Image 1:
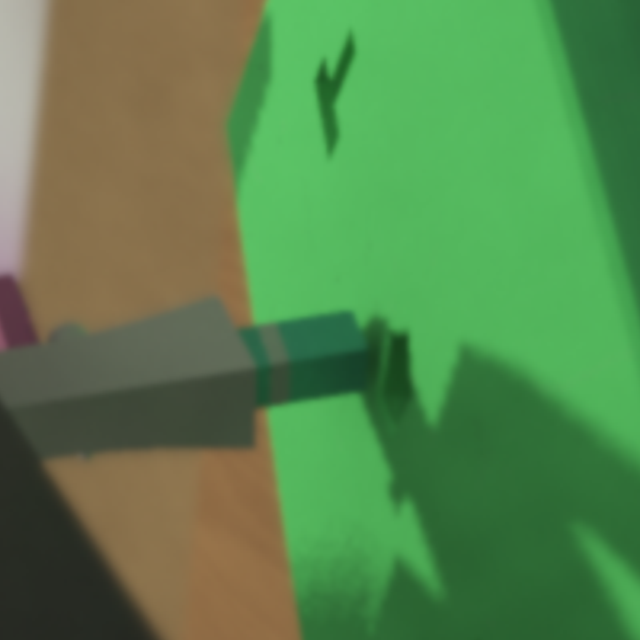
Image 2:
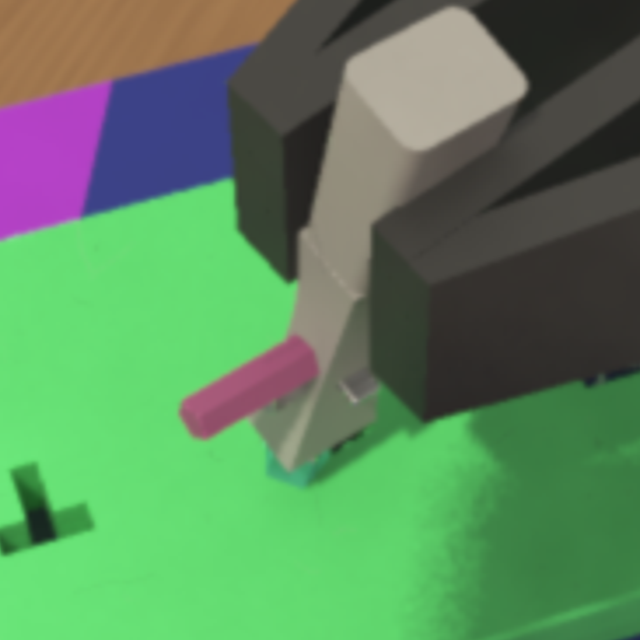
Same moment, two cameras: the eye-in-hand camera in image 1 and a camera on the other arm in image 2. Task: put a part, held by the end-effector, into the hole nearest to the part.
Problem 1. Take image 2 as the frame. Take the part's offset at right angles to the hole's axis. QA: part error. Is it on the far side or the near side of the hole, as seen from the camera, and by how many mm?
Near side, 3.7 mm
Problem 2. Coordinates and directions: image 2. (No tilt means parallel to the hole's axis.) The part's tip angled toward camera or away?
away
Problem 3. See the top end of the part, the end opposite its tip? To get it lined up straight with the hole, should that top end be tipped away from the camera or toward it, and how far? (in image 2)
Away from the camera, 6 degrees.
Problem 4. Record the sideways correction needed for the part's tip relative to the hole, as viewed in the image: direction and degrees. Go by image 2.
Right, 11°
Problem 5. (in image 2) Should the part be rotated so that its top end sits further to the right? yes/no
no
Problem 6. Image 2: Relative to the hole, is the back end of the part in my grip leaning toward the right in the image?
Yes
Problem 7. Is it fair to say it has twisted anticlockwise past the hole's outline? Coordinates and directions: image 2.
Yes
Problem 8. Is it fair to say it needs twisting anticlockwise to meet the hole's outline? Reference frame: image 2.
No
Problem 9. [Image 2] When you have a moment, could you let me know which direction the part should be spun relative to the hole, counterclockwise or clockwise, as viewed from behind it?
Clockwise
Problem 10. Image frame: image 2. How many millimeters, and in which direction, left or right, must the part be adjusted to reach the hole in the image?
2.7 mm, right
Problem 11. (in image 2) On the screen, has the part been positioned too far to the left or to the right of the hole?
It has been positioned too far to the left.
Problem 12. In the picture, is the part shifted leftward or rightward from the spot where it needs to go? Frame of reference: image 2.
It's shifted leftward.
